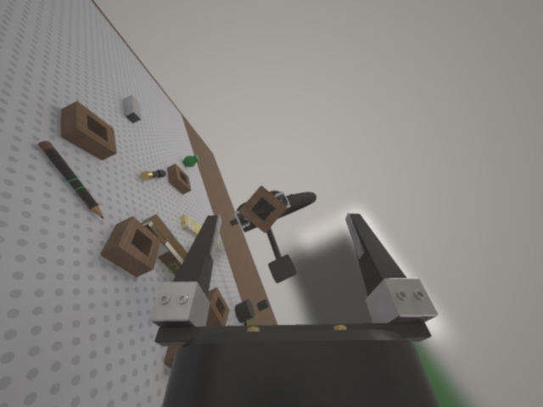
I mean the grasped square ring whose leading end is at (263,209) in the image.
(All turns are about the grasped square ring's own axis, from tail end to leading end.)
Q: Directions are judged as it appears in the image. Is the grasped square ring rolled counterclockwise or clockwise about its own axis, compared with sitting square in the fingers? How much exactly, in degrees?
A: 25 degrees counterclockwise
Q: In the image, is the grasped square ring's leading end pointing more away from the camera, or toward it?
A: toward
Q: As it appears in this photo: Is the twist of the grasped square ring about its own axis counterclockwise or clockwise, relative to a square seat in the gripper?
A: counterclockwise
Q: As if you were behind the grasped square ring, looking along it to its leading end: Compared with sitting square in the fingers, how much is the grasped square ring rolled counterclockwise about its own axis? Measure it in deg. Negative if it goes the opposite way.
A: -25
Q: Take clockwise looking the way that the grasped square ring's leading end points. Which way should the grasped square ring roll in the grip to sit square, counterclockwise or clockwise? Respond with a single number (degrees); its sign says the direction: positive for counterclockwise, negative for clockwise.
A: +25
